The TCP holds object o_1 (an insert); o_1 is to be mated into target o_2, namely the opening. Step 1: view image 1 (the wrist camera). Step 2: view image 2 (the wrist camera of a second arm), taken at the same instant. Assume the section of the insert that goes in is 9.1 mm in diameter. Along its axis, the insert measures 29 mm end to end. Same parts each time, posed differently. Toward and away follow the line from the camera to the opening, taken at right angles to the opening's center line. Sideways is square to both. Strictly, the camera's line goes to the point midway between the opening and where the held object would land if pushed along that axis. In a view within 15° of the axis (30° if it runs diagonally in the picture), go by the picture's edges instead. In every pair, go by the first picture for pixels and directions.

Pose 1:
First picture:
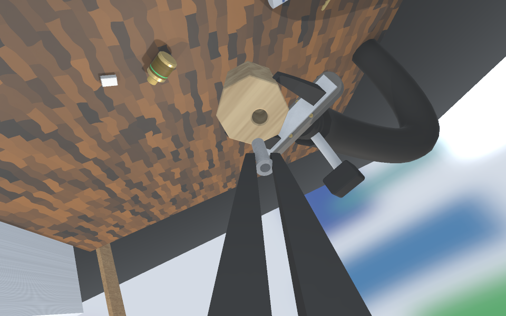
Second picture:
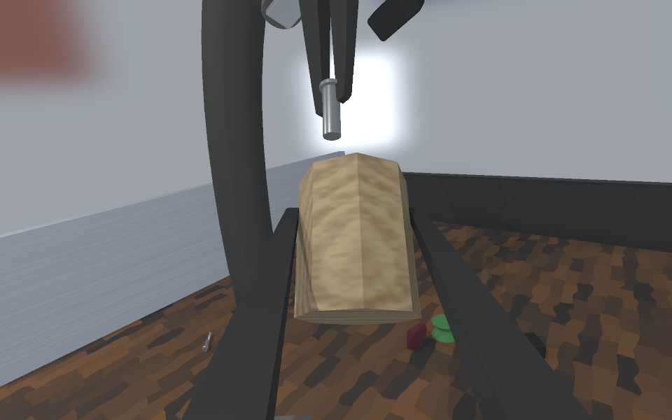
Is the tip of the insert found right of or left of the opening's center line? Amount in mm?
left, 4.5 mm
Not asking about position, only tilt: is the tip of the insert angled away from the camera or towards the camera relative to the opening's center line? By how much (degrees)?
towards, 7°
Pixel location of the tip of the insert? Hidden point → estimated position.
(257, 143)
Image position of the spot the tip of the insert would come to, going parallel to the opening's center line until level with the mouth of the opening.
(256, 133)
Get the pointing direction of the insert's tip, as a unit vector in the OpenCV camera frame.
[-0.12, -0.55, 0.83]

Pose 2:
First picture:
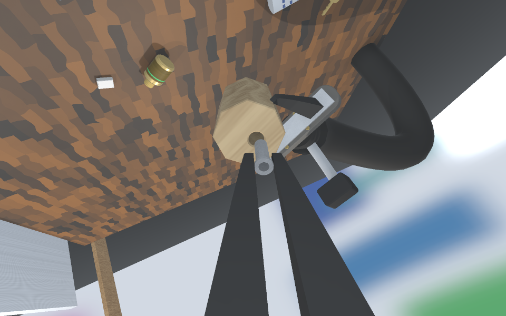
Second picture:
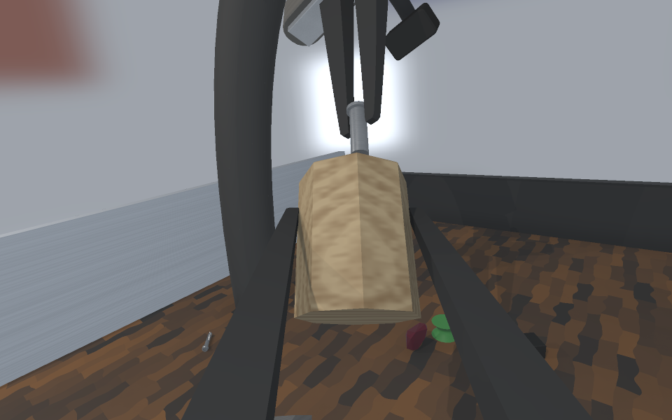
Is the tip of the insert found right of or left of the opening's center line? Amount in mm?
right, 2.7 mm
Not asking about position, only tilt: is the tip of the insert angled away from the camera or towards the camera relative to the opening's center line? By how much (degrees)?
0°
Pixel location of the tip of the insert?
(260, 144)
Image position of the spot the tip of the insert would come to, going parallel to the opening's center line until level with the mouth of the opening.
(259, 138)
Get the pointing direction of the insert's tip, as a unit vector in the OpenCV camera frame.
[-0.02, -0.49, 0.87]

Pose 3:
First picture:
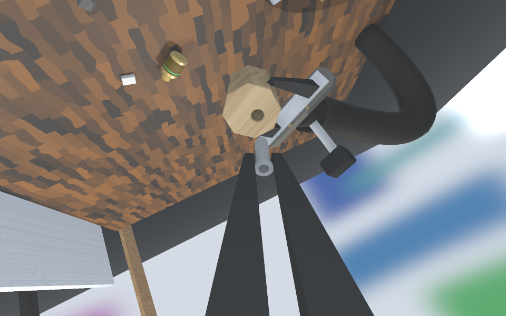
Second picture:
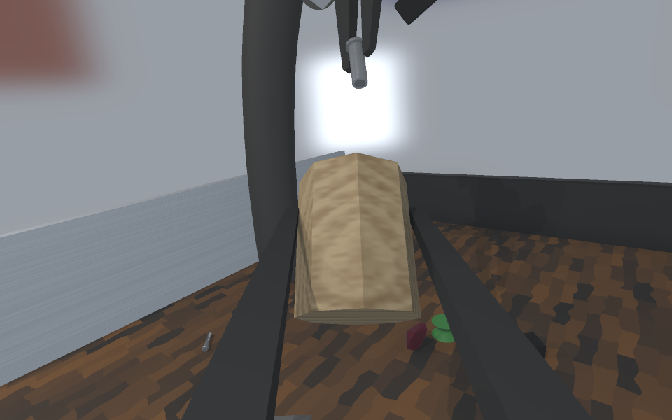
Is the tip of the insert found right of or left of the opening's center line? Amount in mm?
right, 1.1 mm
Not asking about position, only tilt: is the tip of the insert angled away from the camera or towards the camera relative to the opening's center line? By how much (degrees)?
towards, 5°
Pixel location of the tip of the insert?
(261, 142)
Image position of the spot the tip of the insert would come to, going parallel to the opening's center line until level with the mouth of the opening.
(258, 109)
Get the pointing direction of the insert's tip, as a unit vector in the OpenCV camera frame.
[-0.01, -0.59, 0.81]

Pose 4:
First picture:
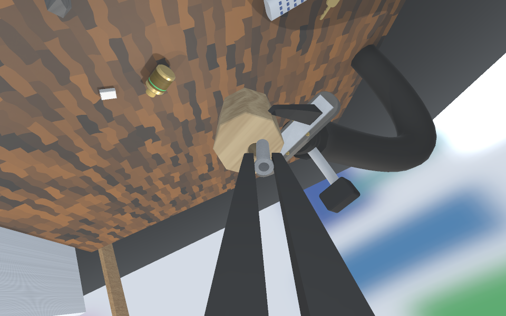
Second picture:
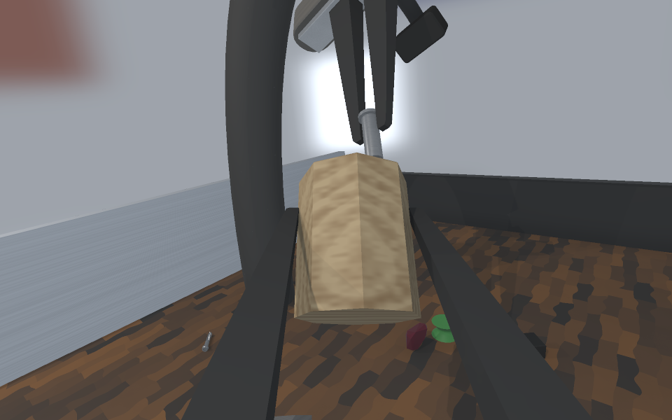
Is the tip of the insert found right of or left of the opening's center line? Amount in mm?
right, 5.4 mm
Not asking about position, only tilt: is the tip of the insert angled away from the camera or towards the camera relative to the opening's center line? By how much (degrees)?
towards, 1°
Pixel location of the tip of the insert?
(262, 144)
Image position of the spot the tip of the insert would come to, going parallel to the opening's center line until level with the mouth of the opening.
(261, 138)
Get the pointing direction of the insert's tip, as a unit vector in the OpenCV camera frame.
[0.03, -0.50, 0.87]

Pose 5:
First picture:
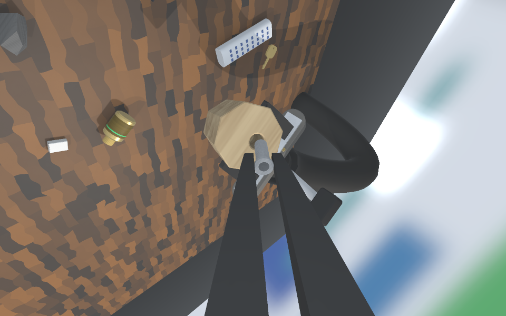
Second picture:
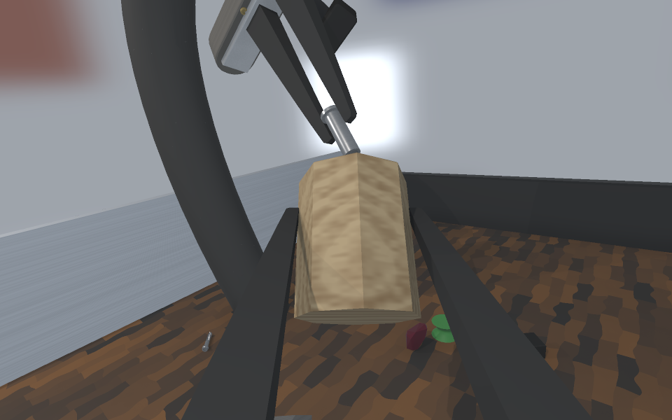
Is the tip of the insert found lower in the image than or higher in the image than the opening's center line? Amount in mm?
lower, 0.9 mm
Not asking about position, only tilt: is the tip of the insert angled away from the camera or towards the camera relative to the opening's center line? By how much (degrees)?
away, 4°
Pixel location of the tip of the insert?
(260, 145)
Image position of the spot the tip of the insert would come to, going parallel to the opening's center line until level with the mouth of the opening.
(255, 141)
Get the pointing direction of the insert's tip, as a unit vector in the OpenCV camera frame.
[-0.02, -0.49, 0.87]
